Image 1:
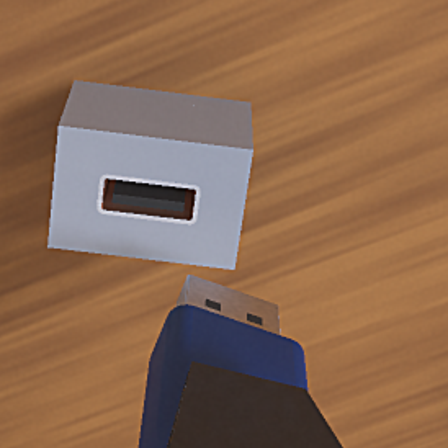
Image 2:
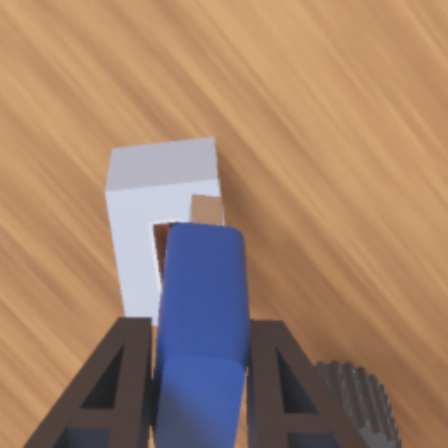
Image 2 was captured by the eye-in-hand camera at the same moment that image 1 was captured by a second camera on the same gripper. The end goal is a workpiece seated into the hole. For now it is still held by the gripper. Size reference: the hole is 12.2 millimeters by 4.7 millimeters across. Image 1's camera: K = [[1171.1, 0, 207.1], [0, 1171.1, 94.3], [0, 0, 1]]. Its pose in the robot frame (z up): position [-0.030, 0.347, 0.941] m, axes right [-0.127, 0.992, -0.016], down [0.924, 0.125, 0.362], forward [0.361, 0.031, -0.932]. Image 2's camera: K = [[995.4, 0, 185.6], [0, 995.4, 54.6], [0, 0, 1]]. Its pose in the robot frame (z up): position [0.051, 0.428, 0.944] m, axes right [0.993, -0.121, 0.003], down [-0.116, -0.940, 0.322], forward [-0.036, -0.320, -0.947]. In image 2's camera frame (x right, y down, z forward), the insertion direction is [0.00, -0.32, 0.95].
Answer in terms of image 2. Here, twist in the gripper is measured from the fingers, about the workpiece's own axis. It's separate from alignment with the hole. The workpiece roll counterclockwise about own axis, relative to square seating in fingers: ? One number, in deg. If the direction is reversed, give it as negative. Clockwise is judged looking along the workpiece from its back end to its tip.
-6

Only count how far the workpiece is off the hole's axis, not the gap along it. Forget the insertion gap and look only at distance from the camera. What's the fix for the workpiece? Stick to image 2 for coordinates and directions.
Move it away from the camera.

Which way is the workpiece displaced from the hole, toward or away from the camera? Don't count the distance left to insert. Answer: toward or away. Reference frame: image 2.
toward

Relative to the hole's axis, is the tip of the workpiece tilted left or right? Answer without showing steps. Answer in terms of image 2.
right

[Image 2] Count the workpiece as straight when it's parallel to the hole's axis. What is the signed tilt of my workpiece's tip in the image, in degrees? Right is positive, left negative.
2°

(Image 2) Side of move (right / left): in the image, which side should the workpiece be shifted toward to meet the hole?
Left

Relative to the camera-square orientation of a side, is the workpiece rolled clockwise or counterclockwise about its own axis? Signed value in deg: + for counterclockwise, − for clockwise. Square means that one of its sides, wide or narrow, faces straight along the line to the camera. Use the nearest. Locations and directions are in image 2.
-6

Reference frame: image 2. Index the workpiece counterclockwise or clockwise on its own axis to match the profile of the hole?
counterclockwise

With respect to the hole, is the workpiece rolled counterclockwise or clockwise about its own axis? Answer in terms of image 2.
clockwise

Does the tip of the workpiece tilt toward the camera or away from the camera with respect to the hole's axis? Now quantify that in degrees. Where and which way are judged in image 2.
1° toward
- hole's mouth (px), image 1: (148, 199)
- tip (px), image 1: (227, 303)
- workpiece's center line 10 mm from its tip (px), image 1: (226, 347)
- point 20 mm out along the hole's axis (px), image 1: (137, 275)
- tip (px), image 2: (201, 231)
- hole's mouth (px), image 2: (171, 255)
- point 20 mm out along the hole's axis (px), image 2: (169, 327)
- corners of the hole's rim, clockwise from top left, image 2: (151, 224), (181, 221), (190, 286), (161, 290)
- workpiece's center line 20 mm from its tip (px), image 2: (200, 310)
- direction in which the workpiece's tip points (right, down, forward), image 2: [0.02, -0.33, 0.94]
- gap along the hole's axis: 13.6 mm
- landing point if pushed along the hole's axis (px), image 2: (200, 189)
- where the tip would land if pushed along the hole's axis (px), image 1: (227, 250)
